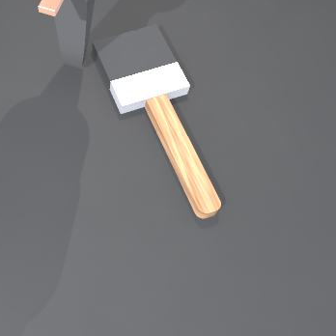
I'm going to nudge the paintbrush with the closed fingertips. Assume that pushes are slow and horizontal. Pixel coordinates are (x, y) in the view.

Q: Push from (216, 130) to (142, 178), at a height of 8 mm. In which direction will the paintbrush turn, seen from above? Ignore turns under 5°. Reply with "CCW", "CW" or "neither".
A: CW
